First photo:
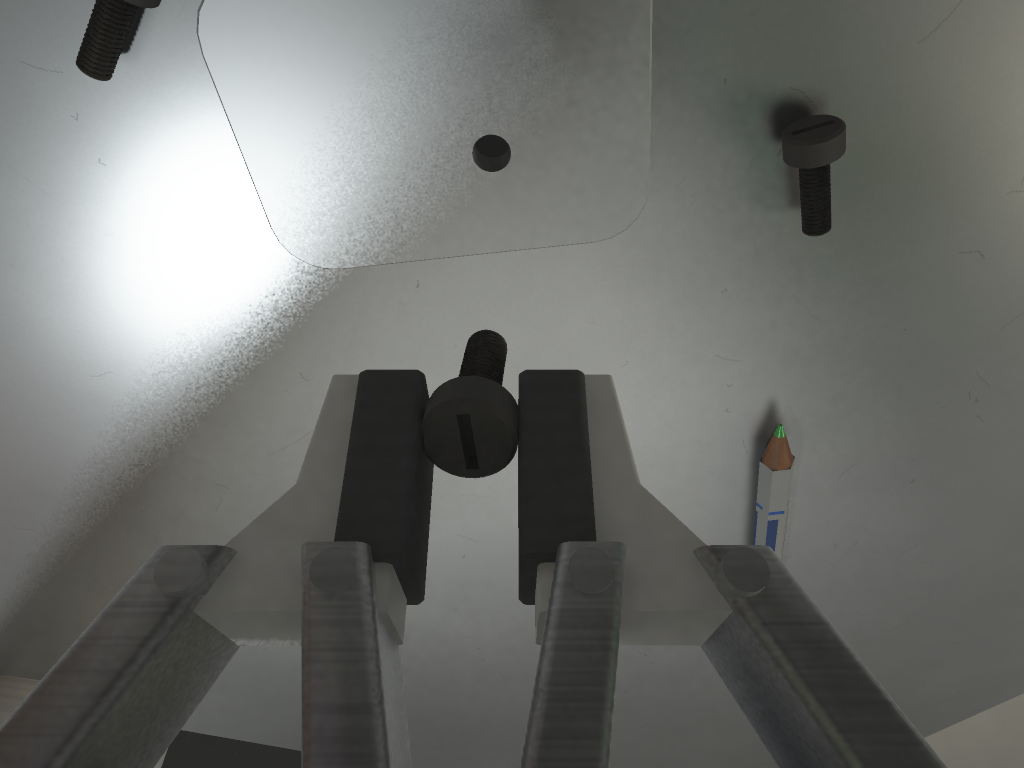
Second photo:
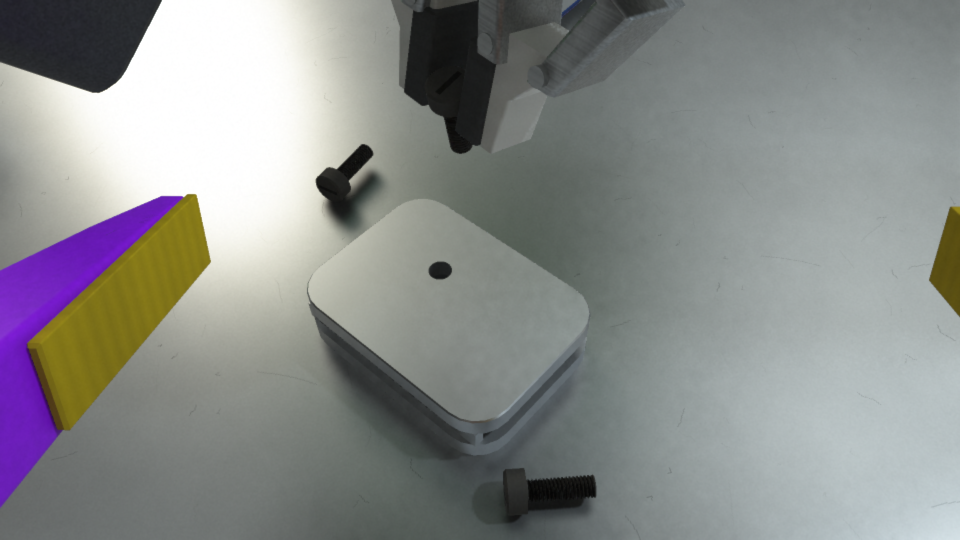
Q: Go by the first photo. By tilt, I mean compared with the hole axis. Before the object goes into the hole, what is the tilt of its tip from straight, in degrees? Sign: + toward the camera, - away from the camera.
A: -11°

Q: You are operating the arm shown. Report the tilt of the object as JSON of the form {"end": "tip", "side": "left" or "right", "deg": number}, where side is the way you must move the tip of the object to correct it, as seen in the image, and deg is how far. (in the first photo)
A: {"end": "tip", "side": "left", "deg": 4}

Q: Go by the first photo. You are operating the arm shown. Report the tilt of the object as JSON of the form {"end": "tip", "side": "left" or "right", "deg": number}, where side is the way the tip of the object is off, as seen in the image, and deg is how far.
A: {"end": "tip", "side": "right", "deg": 4}

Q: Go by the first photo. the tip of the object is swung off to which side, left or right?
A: right

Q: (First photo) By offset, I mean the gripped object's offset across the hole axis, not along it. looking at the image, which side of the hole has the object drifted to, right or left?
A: right

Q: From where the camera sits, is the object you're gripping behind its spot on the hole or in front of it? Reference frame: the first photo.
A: Behind
